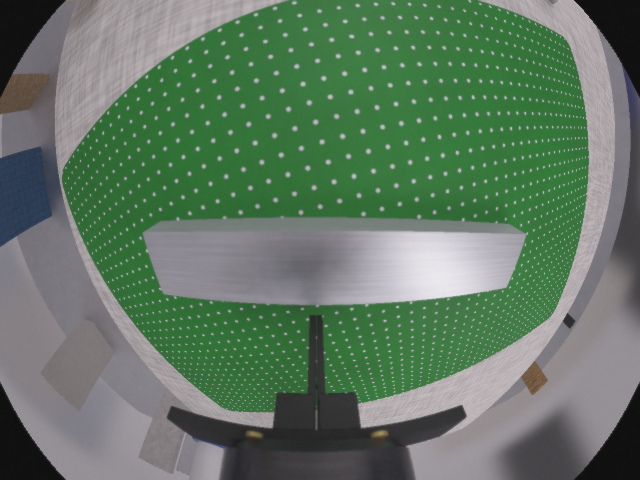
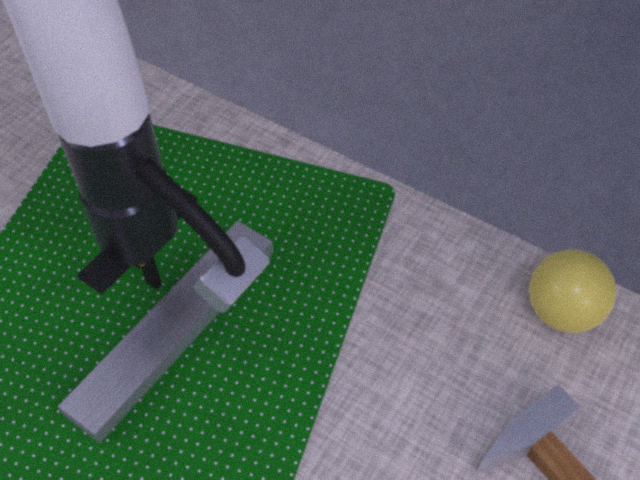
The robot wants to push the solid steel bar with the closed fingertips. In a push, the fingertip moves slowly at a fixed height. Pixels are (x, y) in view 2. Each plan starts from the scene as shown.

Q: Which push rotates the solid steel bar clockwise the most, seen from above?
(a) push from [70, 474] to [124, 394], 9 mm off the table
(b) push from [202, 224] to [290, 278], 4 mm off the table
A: (b)

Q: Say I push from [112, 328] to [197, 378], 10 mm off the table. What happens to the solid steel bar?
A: It slides, and turns counterclockwise by about 35° (seen from above).

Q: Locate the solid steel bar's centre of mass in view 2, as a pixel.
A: [173, 323]

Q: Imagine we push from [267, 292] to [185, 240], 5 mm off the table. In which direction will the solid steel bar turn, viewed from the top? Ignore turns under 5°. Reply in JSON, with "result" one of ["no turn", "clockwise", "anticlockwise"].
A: {"result": "anticlockwise"}

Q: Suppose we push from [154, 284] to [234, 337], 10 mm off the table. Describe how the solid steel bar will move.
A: It slides, and turns clockwise by about 40° (seen from above).

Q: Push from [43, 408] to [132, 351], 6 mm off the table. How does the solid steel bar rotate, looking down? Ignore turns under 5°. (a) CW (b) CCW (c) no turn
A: b

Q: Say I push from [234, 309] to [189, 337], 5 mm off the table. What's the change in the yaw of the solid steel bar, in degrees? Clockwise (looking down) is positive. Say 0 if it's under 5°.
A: 0

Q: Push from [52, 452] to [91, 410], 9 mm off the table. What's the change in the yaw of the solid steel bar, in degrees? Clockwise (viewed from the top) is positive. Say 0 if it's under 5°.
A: 0

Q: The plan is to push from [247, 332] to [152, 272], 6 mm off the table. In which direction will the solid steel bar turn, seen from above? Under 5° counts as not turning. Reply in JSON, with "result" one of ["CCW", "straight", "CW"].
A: {"result": "CCW"}
